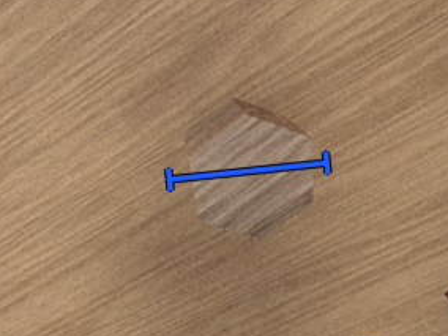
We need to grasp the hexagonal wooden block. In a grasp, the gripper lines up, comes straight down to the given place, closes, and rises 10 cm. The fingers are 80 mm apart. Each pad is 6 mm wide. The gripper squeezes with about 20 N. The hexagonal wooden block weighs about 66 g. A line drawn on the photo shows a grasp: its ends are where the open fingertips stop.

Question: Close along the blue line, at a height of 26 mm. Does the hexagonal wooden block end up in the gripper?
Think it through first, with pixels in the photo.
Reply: Open fingertips: (169, 179) and (326, 162)
Way in: clear.
The fingers overlap it by 12 mm from their tips.
Width at the pads: 58 mm
Once gripped, the pads press on it head-on.
Weight: about 66 g
Center of mass: (244, 166), 2 mm horizontally from the middle of where it's gripped
The pads can hold that.
Answer: Yes.
